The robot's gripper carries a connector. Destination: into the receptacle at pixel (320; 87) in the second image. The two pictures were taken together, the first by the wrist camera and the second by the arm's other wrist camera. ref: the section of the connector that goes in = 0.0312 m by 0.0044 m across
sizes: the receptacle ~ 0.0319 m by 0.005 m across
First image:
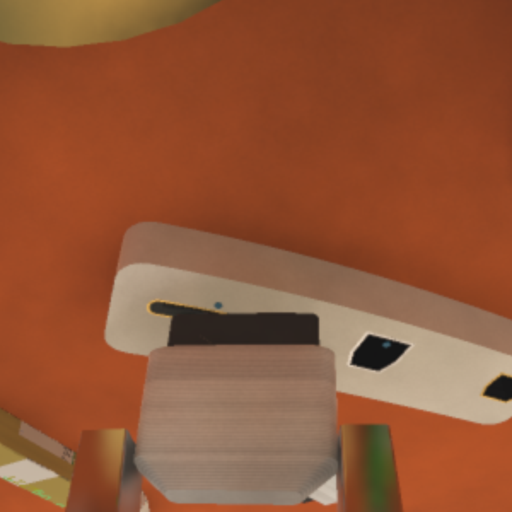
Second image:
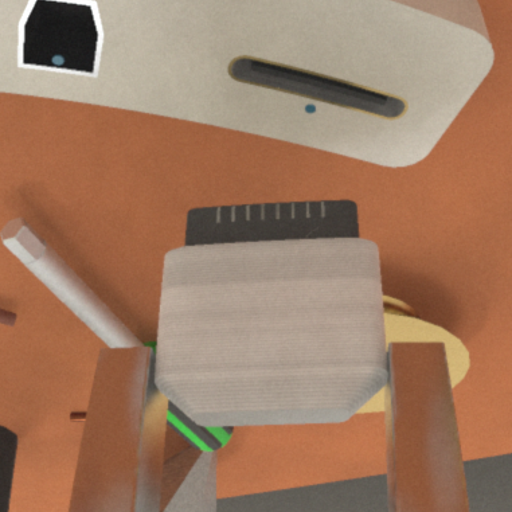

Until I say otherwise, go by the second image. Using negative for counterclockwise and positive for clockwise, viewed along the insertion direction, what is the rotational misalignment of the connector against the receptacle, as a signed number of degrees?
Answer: -22°

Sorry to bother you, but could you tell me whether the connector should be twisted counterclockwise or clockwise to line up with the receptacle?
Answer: Clockwise

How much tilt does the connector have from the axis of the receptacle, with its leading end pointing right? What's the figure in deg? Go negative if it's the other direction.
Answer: -2

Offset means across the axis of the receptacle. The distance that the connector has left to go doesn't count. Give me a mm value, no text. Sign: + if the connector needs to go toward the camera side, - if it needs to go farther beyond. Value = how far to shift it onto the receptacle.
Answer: 18

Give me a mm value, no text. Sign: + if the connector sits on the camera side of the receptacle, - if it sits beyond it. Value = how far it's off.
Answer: -18
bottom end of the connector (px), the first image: (244, 318)
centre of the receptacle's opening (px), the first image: (212, 317)
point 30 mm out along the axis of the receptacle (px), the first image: (206, 423)
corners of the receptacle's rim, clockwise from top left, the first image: (151, 299), (276, 324), (269, 335), (148, 312)
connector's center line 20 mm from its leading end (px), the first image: (239, 398)
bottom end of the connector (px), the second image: (271, 209)
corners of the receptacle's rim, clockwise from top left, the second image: (236, 55), (408, 101), (396, 119), (229, 76)
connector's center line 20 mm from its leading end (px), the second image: (271, 302)
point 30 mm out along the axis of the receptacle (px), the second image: (321, 217)
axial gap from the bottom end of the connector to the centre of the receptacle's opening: 14 mm
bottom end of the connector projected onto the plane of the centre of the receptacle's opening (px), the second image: (274, 154)
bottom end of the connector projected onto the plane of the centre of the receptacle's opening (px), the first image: (246, 269)

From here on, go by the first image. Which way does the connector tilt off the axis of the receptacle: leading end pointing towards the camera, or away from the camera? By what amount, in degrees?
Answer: 1° away
